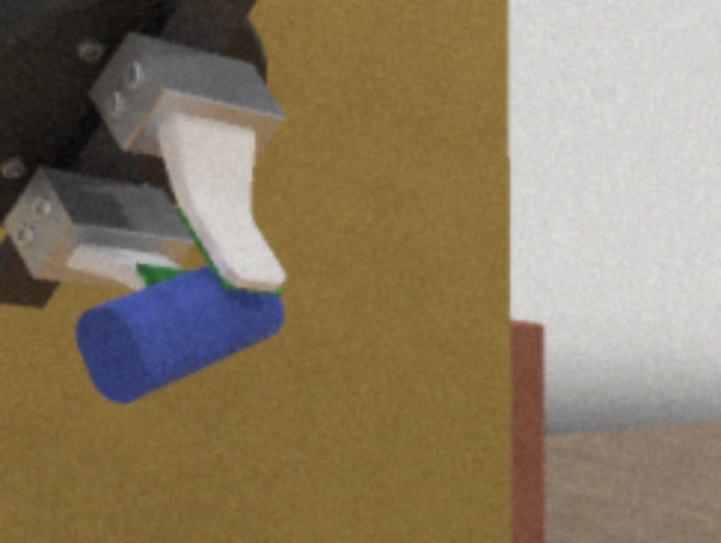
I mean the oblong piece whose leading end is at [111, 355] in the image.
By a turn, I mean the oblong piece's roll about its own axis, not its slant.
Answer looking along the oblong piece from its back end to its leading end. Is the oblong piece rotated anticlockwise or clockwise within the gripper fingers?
Anticlockwise
